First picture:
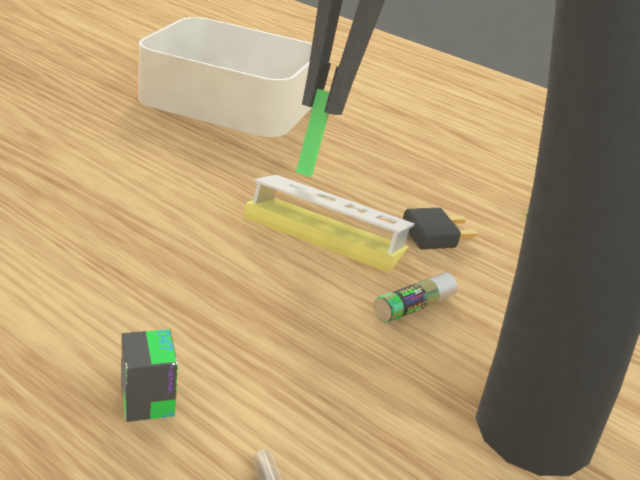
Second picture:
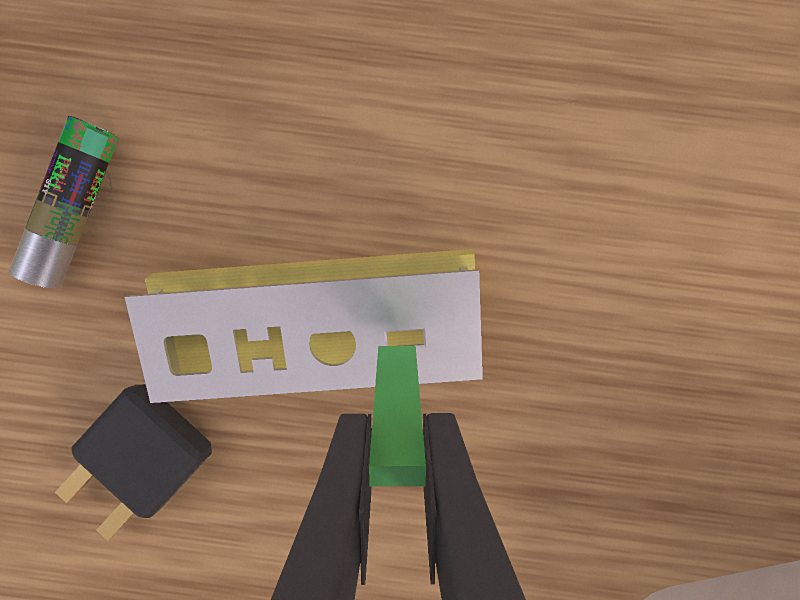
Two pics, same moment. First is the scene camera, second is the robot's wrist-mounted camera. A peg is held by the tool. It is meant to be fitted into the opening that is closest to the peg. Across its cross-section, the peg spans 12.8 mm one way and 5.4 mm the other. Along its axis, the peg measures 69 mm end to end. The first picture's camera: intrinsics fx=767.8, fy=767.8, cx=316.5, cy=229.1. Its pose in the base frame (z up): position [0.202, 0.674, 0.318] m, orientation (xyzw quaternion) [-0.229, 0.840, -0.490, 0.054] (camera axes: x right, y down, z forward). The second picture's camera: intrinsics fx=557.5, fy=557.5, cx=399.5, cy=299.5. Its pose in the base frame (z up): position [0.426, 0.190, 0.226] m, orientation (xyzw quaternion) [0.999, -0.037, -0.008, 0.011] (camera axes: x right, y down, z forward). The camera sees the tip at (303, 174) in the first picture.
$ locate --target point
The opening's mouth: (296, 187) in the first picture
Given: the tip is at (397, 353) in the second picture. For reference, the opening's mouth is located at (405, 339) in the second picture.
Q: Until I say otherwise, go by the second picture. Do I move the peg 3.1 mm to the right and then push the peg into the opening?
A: Not yet. Turn the peg 4 deg anticlockwise, as seen from its tail end. Then make that move, and push it straight in.
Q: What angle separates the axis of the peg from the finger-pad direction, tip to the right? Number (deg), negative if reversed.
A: 0
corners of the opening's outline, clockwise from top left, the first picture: (288, 184), (291, 184), (305, 189), (302, 190)
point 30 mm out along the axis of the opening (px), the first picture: (306, 151)
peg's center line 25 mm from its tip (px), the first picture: (311, 144)
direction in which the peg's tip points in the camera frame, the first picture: [-0.26, 0.93, 0.26]
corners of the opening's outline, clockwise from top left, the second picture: (386, 333), (423, 330), (424, 345), (387, 348)
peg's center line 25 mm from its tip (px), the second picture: (397, 387)
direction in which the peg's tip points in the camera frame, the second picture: [-0.01, -0.32, 0.95]
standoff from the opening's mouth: 11.8 mm
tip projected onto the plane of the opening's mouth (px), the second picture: (396, 339)
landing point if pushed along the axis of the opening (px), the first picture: (300, 188)
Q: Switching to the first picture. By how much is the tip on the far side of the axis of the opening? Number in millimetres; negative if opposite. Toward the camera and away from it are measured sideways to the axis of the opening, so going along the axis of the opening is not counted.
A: -1.2
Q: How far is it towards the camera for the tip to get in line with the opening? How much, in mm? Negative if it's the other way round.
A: -1.2
